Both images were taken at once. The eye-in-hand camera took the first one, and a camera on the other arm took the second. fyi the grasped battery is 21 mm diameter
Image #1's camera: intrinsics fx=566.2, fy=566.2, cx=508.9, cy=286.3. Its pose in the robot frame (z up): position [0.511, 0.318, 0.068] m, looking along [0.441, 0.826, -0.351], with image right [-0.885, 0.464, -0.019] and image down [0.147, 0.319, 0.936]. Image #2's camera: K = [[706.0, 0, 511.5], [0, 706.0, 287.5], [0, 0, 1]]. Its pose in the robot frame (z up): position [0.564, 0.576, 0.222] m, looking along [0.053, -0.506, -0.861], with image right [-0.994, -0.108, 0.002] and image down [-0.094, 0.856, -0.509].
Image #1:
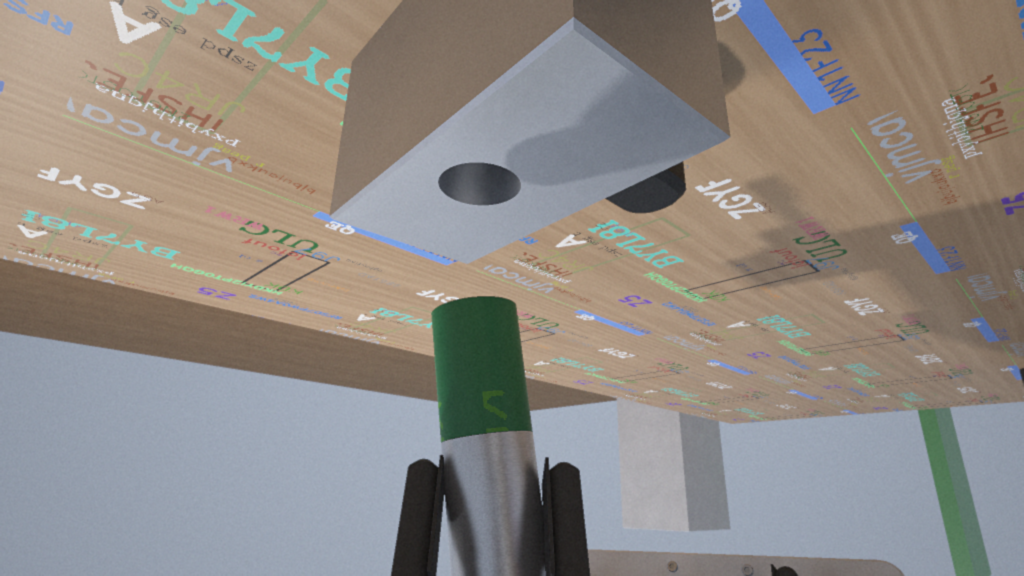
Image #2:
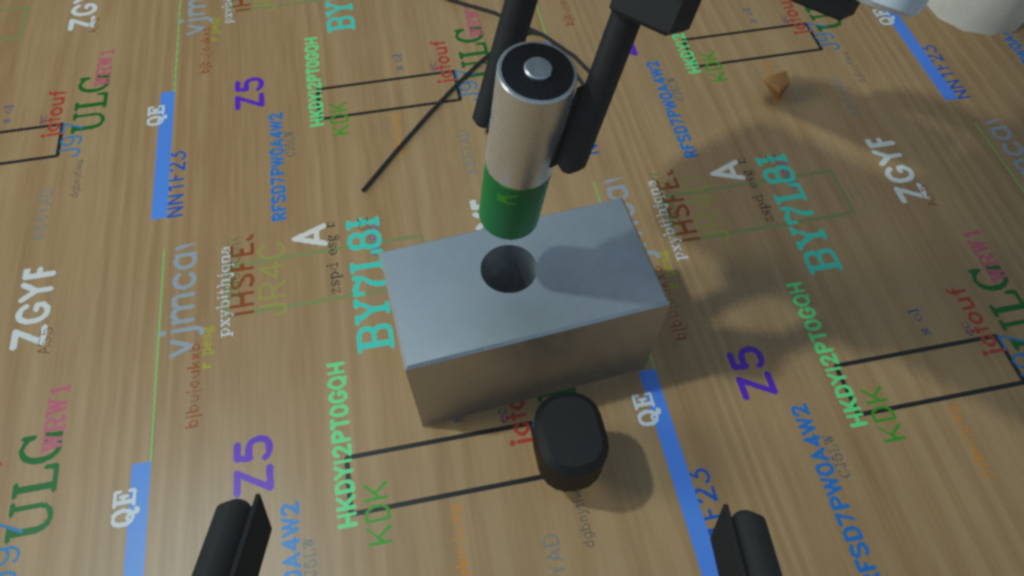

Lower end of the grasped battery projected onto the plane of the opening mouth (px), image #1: (479, 184)
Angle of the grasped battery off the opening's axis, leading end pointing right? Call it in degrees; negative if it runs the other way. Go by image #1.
-8
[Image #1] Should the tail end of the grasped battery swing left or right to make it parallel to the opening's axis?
Left
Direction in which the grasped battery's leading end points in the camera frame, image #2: [-0.11, 0.43, 0.90]
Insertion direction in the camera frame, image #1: [0.02, -0.94, 0.35]
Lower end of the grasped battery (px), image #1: (474, 309)
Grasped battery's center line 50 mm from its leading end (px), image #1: (496, 529)
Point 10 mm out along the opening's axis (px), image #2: (508, 254)
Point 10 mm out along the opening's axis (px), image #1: (478, 218)
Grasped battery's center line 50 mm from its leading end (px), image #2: (527, 120)
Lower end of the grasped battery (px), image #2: (508, 213)
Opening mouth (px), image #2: (508, 268)
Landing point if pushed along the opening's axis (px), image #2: (508, 268)
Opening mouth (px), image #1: (479, 185)
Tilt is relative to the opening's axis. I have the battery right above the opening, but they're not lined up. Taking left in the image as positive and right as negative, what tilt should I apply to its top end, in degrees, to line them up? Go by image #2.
6°
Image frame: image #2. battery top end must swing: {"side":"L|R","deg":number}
{"side":"L","deg":6}
